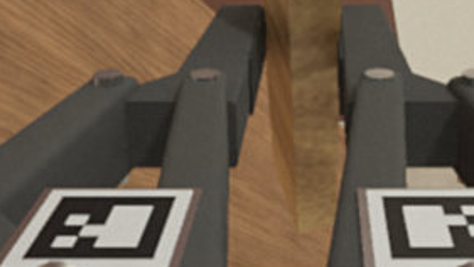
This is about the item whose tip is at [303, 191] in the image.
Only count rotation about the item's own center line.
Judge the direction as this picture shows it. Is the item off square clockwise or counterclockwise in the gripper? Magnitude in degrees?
18° counterclockwise
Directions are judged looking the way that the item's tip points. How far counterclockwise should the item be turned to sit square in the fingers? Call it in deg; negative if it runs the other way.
-18
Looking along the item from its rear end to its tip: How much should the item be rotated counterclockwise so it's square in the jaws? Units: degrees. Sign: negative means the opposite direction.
-18
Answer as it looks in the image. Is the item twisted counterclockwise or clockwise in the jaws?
counterclockwise
